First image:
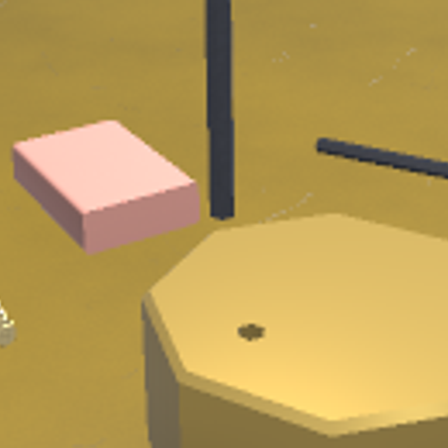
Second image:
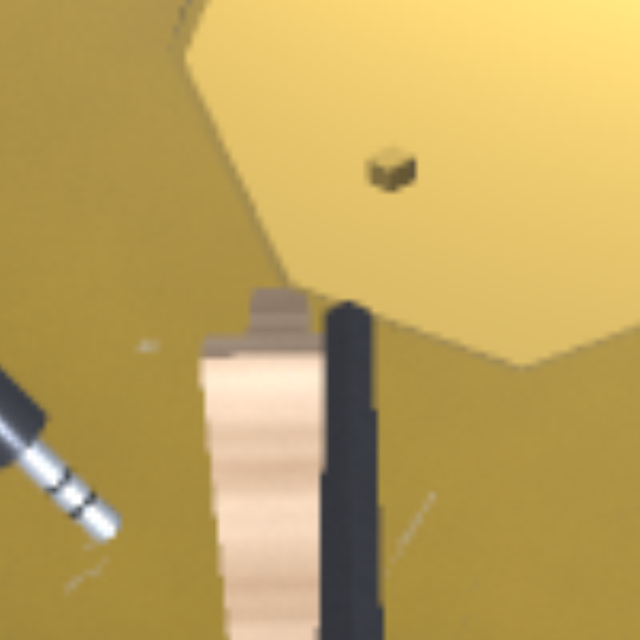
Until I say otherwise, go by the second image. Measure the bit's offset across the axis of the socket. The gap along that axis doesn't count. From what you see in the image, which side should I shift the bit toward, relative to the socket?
The right
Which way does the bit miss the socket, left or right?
left
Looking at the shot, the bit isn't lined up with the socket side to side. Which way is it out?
Left
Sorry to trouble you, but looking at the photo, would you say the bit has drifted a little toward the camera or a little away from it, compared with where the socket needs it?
away
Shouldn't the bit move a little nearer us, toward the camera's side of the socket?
Yes
